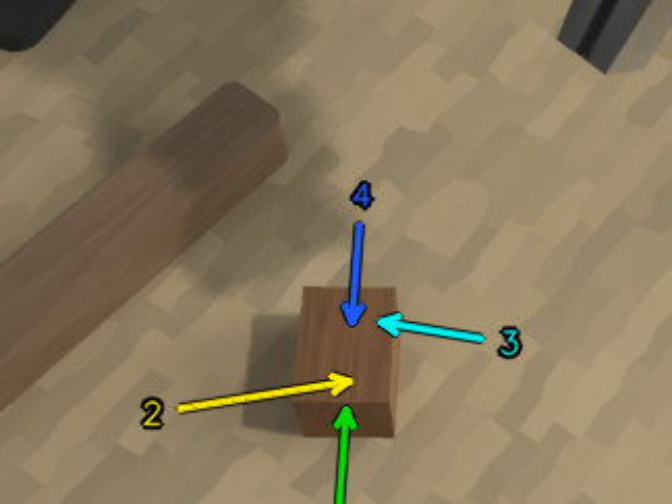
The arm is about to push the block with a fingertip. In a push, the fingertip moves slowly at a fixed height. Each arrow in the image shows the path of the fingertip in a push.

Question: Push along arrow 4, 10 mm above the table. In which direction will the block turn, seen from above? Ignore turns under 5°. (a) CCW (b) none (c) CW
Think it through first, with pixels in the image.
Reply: The push goes from (359, 225) to (351, 322).
In the image, it goes mostly down.
The center of mass is at (349, 362). Projected to the push's height, it's at (350, 366).
The push's line passes through the center of mass.
Pushing down, through the center of mass, slides it with almost no turn.
Answer: b
